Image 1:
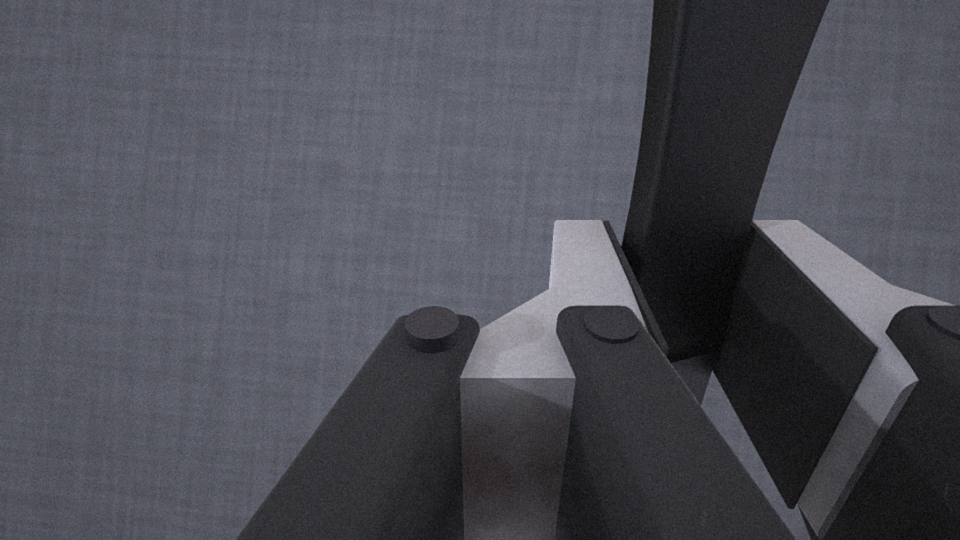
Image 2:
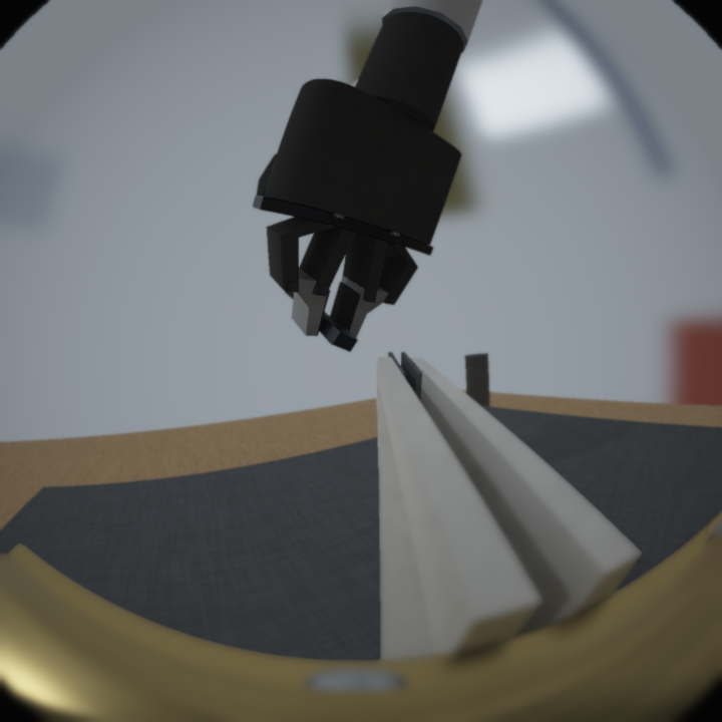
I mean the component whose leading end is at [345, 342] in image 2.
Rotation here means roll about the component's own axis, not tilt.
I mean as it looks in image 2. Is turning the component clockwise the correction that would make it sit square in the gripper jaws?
No
